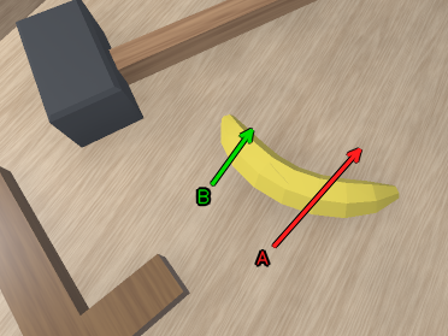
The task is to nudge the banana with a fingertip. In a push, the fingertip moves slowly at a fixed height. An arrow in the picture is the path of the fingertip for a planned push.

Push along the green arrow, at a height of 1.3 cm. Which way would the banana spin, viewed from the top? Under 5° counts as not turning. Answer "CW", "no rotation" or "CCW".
CW
